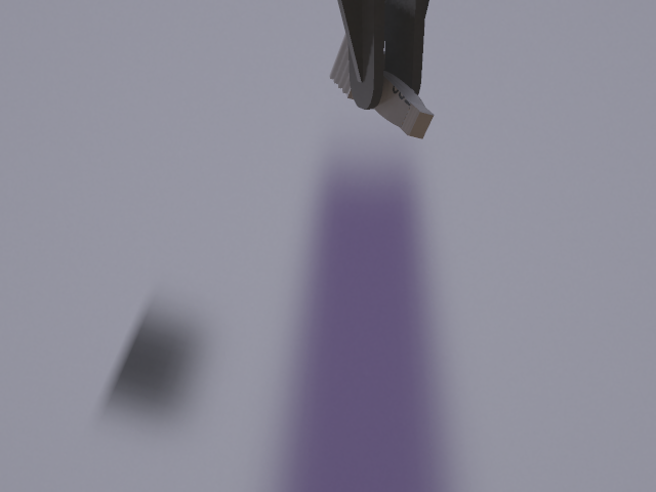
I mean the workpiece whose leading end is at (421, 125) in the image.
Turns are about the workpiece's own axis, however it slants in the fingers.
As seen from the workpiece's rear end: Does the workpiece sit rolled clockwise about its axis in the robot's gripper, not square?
No
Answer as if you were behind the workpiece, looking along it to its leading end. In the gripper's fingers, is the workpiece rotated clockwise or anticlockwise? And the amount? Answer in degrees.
19° anticlockwise
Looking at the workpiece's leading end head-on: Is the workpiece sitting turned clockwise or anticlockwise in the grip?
Clockwise
